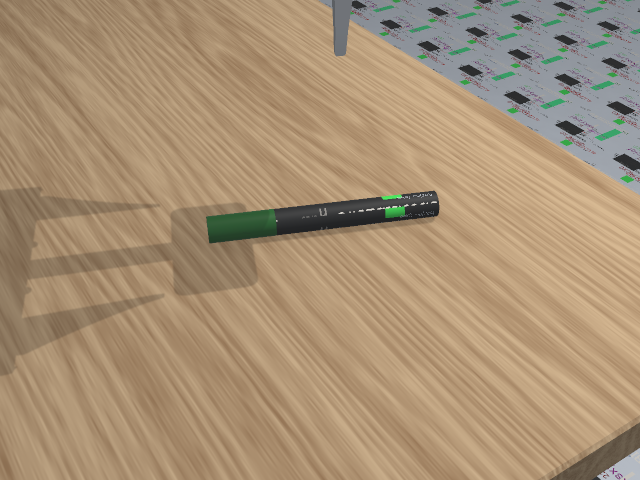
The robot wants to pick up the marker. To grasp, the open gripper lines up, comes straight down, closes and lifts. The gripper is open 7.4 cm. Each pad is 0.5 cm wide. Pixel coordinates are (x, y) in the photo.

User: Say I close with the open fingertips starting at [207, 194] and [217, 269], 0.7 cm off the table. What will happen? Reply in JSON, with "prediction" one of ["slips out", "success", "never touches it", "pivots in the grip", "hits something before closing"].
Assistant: {"prediction": "success"}
